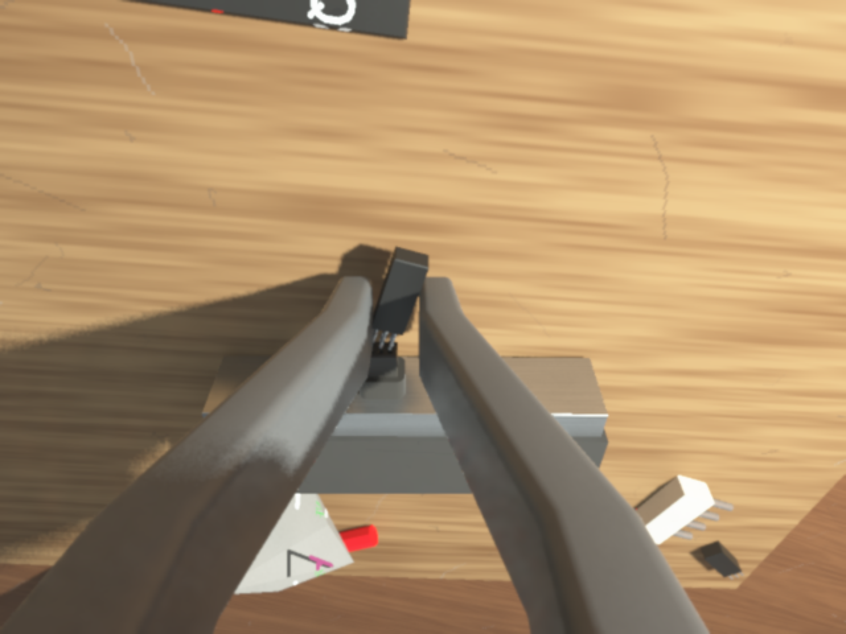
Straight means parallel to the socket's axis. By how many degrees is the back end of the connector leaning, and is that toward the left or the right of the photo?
17°, toward the right.
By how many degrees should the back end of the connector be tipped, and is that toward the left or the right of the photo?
17°, toward the left.
